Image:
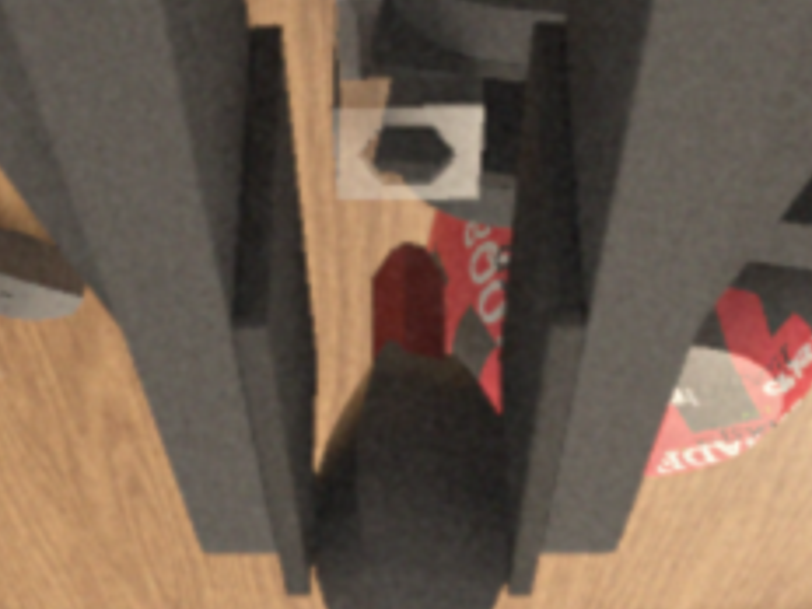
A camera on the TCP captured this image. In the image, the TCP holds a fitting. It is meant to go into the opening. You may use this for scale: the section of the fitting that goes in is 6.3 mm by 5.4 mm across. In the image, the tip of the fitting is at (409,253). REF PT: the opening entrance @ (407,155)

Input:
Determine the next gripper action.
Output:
Roll the fitting 22 deg counterclockwise, as seen from its tail end. Move the fitting 4.0 mm to the near side. Then push it straight in.
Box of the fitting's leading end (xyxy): [391, 241, 426, 264]
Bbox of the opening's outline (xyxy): [363, 126, 451, 182]
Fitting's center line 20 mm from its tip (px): (411,478)
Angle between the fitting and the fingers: 90 deg
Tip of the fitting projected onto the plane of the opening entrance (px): (408,189)
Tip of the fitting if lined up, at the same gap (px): (407,220)
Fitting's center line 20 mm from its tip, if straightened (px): (409,479)
